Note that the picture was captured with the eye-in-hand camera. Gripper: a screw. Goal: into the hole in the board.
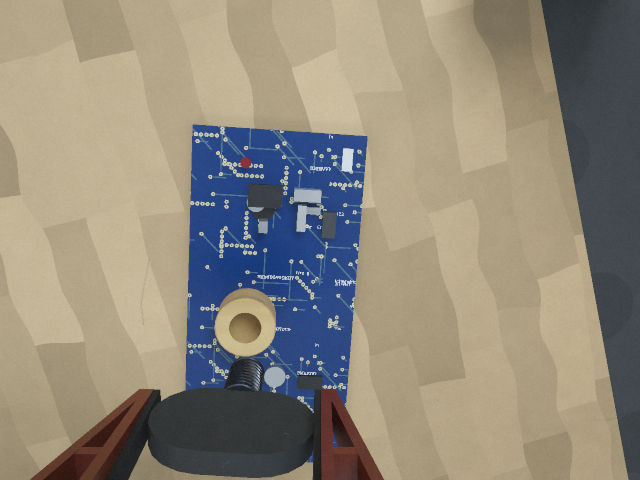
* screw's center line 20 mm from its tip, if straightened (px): [243, 405]
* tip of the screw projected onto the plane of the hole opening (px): [251, 341]
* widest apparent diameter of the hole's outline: 32 px
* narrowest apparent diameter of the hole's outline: 30 px

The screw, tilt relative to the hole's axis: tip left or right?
right

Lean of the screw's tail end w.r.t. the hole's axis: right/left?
left
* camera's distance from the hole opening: 19.4 cm
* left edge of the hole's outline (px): [229, 326]
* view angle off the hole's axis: 20°
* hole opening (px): [245, 328]
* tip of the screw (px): [247, 372]

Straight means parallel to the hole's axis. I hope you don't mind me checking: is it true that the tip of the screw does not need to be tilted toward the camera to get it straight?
Yes

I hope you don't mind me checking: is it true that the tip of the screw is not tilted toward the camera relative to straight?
No

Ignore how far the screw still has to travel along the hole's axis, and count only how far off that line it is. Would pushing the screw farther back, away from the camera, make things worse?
Yes

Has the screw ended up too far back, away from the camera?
Yes
